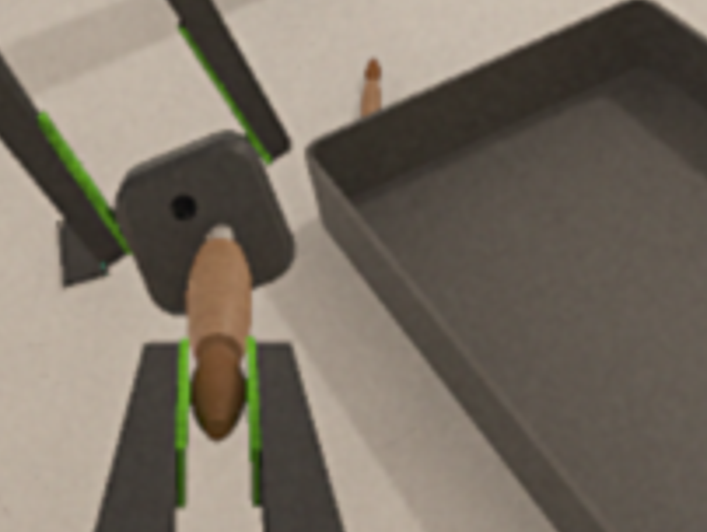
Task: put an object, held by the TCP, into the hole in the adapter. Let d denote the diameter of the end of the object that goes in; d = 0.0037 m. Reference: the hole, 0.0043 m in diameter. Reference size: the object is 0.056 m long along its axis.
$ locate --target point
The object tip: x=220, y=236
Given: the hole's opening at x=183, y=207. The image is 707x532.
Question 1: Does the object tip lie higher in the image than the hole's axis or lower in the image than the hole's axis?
lower
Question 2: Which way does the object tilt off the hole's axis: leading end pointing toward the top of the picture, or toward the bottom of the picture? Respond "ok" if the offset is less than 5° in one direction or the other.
up
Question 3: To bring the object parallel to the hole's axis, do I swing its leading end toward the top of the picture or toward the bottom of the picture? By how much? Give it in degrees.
15° down
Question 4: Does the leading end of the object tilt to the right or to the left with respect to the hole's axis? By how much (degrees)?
1° right
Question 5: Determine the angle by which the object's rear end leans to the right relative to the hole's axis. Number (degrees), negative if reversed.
-1
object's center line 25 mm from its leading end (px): x=219, y=310
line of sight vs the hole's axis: 8°
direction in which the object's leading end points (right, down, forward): [0.01, -0.34, 0.94]
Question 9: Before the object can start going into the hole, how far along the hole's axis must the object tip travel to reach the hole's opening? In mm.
Hard to tell from nearly end-on: probably 0 to 16 mm. A look from the side would help.
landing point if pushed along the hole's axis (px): x=220, y=235
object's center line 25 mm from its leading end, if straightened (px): x=224, y=266
